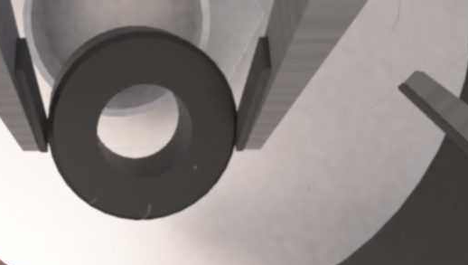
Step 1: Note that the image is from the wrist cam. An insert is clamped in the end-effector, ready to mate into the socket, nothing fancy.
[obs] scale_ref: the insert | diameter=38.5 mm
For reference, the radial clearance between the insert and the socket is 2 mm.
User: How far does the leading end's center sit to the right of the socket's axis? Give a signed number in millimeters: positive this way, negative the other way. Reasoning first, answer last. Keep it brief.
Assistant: Leading end at [136, 116], socket at [116, 23]
Gap along the axis ≈ 22.3 mm
Pushed straight in, it lands at [135, 98]
Its miss has a component of 17.7 px to the right
Scale that way ≈ 4.01 px/mm
Offset = 17.7 / 4.01 = 4.4 mm
Answer: 4.4
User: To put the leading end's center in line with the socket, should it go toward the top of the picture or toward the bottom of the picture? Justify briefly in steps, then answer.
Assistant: Leading end at [136, 116], socket at [116, 23]
Gap along the axis ≈ 22.3 mm
Pushed straight in, it lands at [135, 98]
Its miss has a component of 74.6 px toward the bottom of the picture
Scale that way ≈ 4.11 px/mm
Offset = 74.6 / 4.11 = 18.2 mm
Answer: Up
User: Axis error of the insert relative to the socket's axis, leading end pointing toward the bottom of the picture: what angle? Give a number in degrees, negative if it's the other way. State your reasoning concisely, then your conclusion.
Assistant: Leading end at [136, 116]
10 mm back along its center line: [141, 126]
If it were straight, that would be at [136, 126]
The difference has a component of 0.2 px toward the bottom of the picture
At about 4.79 px/mm, that's 0.2 / 4.79 = 0.0 mm
Its back end leans asin(0.0 / 10) = 0° that way
Answer: 0
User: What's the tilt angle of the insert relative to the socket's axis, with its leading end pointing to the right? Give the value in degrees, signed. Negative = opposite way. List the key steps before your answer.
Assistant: Leading end at [136, 116]
10 mm back along its center line: [141, 126]
If it were straight, that would be at [136, 126]
The difference has a component of 5.2 px to the right
At about 4.84 px/mm, that's 5.2 / 4.84 = 1.1 mm
Its back end leans asin(1.1 / 10) = 6° that way, so its leading end points to the left
Answer: -6
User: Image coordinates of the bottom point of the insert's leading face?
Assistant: [136, 198]
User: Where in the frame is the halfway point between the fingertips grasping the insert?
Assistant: [141, 138]
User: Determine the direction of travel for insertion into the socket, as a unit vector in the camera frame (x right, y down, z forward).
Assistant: [-0.03, -0.36, 0.93]
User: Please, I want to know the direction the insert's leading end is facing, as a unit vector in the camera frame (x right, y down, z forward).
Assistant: [-0.13, -0.36, 0.92]
